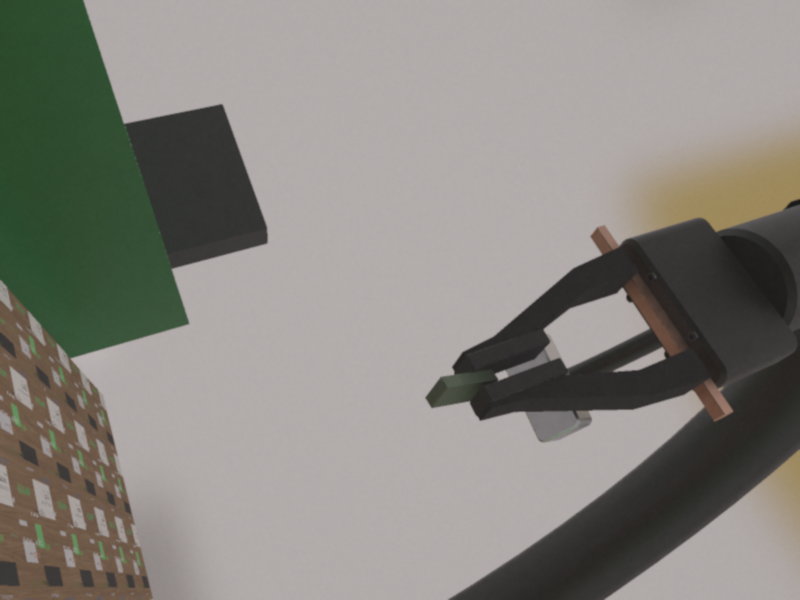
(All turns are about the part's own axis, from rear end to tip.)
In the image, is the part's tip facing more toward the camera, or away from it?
toward

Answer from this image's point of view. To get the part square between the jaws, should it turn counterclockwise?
no

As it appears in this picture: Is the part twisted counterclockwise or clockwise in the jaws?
counterclockwise
